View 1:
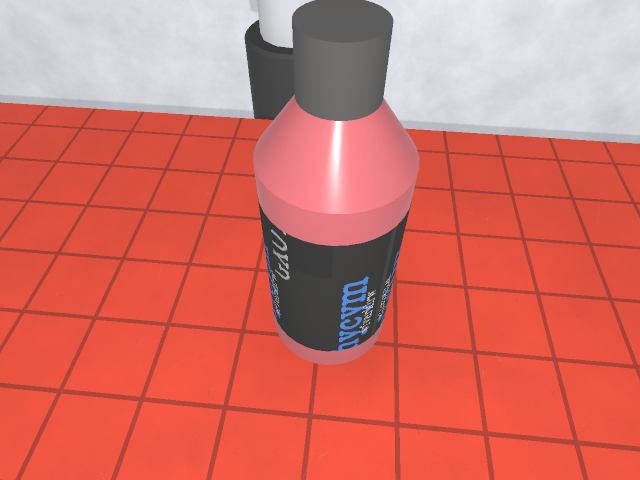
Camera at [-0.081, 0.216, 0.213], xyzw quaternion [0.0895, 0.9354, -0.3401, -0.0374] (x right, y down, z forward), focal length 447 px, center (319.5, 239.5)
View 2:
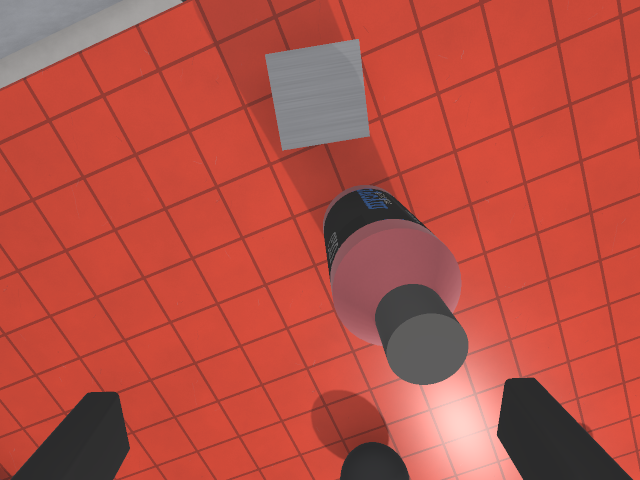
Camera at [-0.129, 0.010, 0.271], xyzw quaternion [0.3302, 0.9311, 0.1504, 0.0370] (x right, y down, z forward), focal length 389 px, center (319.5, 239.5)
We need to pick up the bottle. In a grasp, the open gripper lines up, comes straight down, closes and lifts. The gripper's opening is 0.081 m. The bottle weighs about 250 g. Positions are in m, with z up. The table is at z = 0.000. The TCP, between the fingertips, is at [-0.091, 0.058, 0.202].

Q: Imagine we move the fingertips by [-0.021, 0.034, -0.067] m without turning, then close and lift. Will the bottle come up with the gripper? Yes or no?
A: Yes

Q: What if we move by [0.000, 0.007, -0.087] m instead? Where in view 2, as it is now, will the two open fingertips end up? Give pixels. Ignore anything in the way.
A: [228, 280] and [414, 275]

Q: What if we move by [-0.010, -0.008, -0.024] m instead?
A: [168, 315] and [474, 306]

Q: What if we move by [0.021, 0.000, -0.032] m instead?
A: [124, 378] and [392, 370]

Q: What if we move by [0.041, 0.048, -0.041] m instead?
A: [196, 477] and [417, 469]

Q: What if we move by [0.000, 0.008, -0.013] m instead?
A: [171, 403] and [492, 393]

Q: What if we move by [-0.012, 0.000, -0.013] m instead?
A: [183, 355] and [517, 345]
